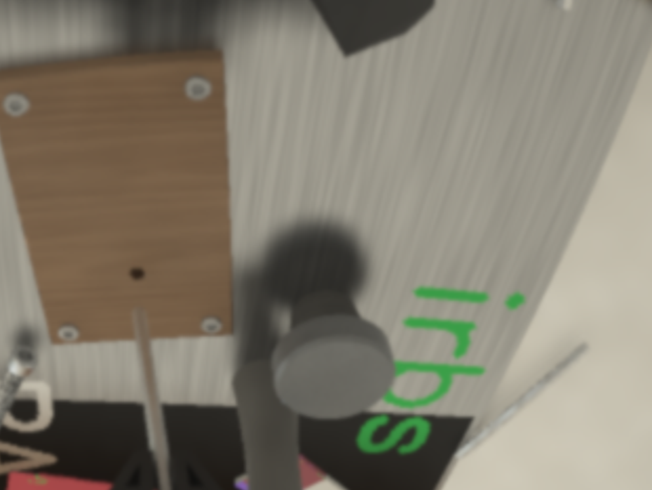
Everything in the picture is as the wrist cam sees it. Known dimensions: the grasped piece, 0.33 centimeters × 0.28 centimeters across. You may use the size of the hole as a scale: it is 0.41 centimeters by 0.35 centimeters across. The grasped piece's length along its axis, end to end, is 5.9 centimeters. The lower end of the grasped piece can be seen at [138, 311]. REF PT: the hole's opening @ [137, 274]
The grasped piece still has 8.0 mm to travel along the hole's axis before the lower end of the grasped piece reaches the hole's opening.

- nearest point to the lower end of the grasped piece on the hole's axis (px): [136, 296]
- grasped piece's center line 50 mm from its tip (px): [162, 472]

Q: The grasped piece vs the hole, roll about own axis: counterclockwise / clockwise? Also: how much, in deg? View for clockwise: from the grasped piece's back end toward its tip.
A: Can't tell exactly from this view: probably between 18 degrees clockwise and 29 degrees counterclockwise. I'd look again from closer, or from another side.
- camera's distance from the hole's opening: 18.7 cm

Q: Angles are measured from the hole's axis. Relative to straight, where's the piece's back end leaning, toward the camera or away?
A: It's leaning toward the camera.

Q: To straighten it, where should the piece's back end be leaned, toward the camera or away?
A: It should be leaned away from the camera.
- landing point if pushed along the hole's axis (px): [139, 288]

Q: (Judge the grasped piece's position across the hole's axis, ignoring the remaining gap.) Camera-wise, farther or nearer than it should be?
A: Farther

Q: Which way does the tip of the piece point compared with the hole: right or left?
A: Left

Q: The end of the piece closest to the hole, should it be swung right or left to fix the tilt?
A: It should be swung right.
